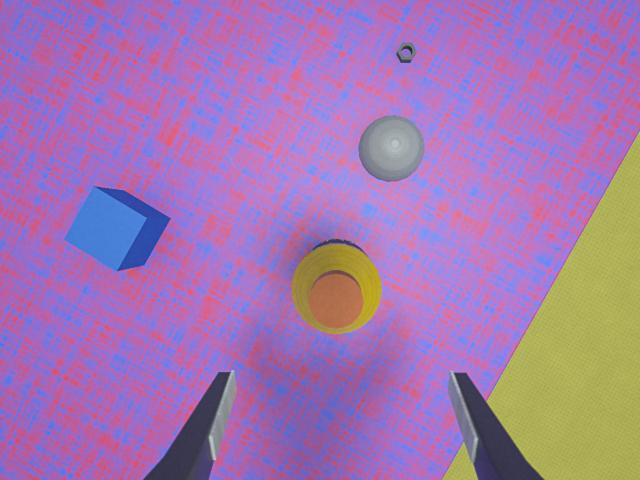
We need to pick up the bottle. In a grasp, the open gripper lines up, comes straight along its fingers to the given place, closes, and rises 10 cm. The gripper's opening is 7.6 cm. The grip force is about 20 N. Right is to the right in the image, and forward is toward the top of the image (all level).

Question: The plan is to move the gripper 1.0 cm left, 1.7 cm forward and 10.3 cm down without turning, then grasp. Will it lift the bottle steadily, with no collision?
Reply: Yes.
